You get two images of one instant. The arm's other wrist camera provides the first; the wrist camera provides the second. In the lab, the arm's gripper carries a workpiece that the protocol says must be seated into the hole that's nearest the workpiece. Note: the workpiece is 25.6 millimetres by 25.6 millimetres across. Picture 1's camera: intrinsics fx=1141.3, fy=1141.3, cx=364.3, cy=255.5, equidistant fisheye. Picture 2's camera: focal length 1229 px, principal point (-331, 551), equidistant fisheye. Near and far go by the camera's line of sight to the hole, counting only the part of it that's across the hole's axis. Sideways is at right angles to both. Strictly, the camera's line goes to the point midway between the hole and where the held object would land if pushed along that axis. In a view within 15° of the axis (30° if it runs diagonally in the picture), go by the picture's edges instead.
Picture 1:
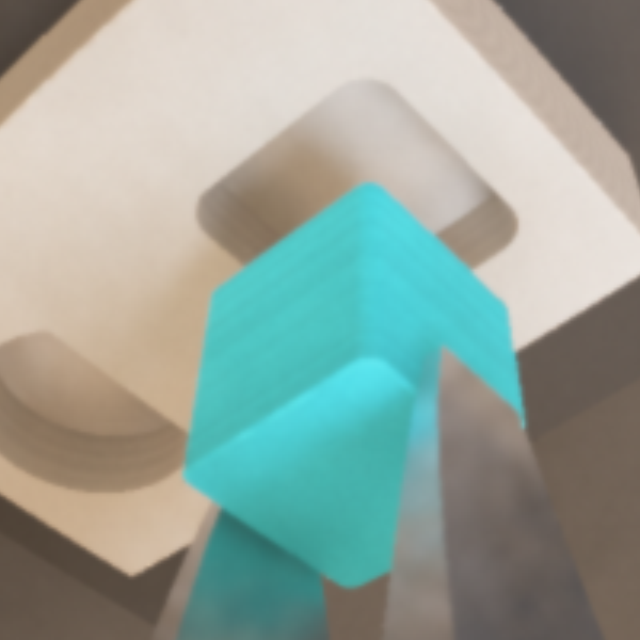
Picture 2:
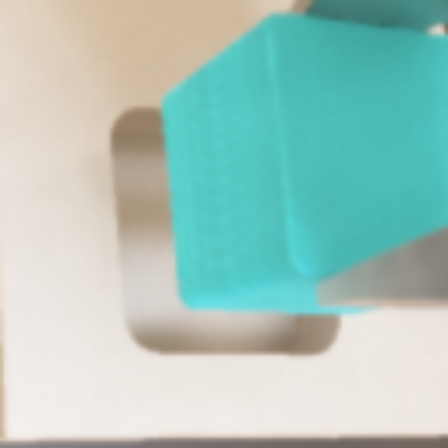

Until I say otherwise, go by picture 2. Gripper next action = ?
It's lined up and straight, so push it straight in.

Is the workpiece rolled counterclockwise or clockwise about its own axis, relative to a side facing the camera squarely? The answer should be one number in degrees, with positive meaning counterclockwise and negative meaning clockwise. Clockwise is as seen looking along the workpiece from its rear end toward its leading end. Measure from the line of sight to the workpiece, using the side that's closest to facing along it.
-23
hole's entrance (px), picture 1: (357, 220)
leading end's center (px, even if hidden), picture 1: (360, 303)
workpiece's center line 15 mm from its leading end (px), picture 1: (359, 396)
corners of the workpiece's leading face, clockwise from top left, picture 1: (209, 295), (370, 178), (510, 310), (351, 408)
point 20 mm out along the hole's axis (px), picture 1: (356, 328)
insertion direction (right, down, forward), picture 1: [0.00, -0.62, 0.79]
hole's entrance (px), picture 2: (230, 231)
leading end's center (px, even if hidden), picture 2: (267, 203)
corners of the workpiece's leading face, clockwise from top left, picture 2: (162, 94), (345, 109), (364, 312), (180, 306)
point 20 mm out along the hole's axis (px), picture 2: (304, 200)
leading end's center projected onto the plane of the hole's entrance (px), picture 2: (219, 224)
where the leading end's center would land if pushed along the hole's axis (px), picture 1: (360, 231)

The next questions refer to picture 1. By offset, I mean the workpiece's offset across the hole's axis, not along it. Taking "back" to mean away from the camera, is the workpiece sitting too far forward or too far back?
too far back
